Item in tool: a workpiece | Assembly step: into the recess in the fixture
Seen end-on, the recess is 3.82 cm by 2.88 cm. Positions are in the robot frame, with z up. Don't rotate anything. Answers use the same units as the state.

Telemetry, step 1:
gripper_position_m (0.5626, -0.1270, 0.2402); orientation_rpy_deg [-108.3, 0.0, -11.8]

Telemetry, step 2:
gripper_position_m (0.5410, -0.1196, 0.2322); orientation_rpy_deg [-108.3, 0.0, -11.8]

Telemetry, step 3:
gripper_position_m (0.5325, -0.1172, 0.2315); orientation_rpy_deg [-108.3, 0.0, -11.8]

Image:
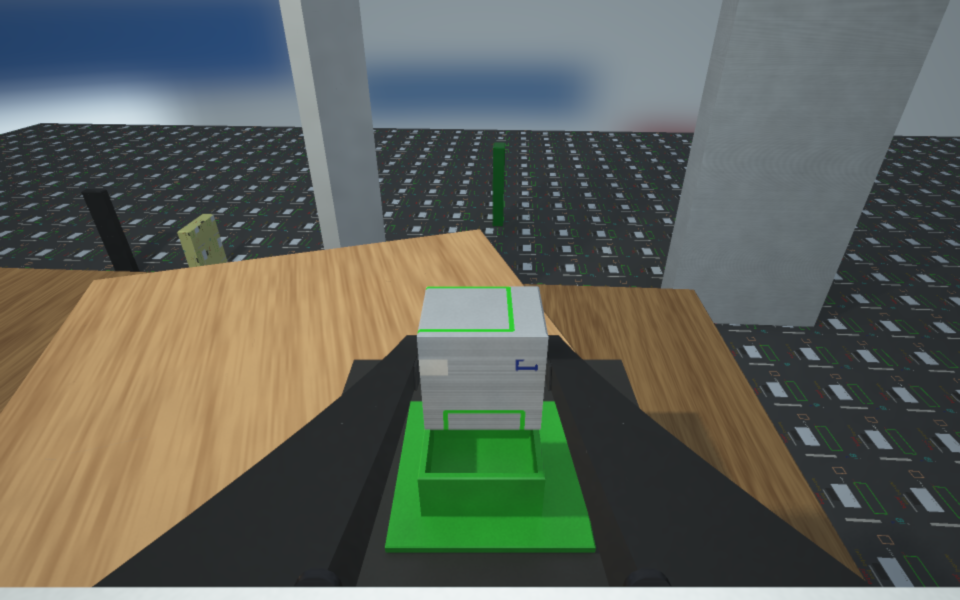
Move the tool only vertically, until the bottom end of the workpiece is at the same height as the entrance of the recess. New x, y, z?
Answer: (0.5325, -0.1172, 0.2120)
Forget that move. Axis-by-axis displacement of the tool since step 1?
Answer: (-0.0301, 0.0098, -0.0087)
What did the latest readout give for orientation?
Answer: [-108.3, 0.0, -11.8]
